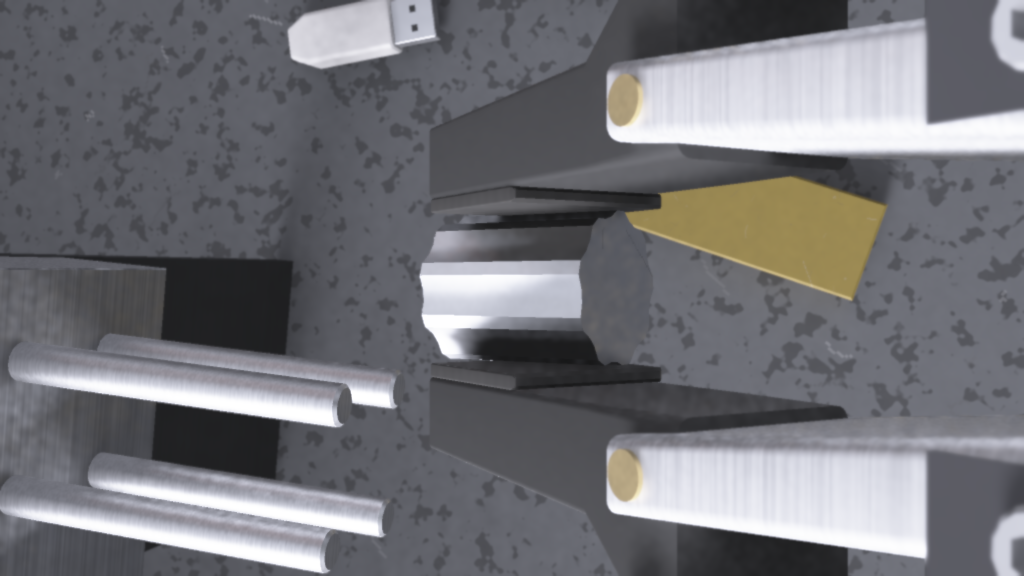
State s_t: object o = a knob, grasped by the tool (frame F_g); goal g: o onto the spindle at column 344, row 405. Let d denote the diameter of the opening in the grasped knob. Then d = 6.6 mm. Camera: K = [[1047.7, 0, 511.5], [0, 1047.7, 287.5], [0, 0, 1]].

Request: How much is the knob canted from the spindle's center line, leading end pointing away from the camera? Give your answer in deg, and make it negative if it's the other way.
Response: 19
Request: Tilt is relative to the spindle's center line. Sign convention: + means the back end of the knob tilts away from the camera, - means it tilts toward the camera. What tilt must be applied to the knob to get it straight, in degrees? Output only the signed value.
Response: +19
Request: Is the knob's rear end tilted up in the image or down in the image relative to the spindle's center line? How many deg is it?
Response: Up, 3°
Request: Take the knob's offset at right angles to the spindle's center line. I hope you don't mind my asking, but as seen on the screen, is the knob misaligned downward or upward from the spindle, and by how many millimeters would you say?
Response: Upward, 17.9 mm
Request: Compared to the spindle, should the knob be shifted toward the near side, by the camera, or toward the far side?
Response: Toward the far side, 8.8 mm.
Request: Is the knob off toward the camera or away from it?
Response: toward
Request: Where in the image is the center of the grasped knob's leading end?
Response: (463, 288)
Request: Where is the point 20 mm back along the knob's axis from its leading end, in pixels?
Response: (595, 289)
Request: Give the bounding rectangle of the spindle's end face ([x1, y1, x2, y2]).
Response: [337, 387, 352, 423]
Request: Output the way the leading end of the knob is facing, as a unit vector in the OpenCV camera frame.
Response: [-0.83, 0.00, 0.56]
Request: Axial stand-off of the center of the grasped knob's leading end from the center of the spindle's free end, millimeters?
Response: 18.4 mm
